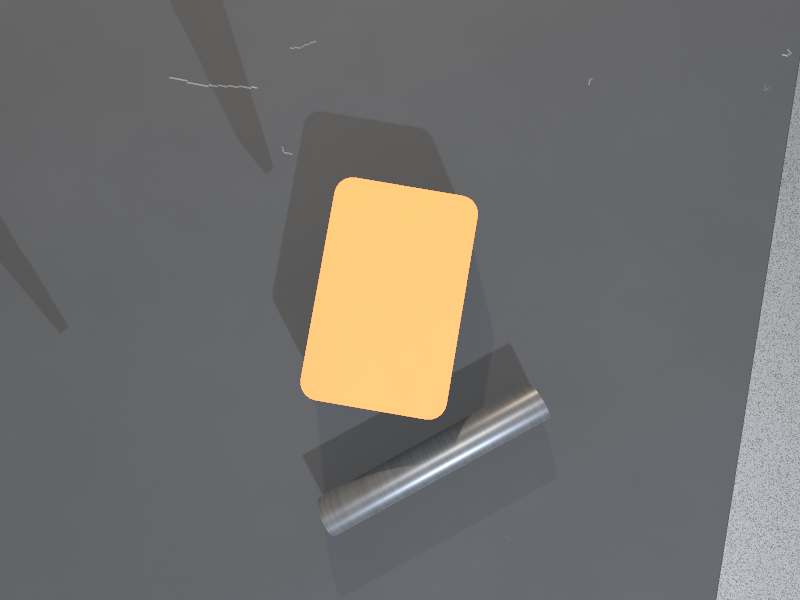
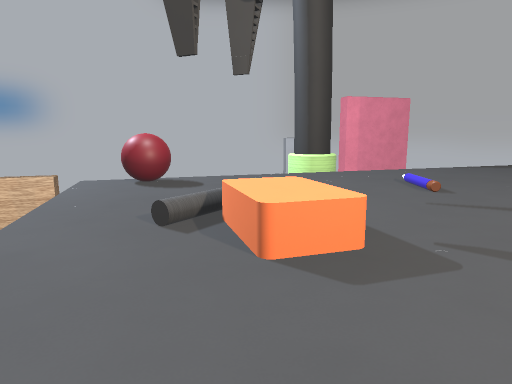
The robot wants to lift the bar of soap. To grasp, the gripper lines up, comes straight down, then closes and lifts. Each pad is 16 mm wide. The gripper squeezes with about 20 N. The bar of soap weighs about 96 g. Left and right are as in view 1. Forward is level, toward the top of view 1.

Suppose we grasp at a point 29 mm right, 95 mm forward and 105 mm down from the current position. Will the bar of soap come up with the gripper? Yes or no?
No
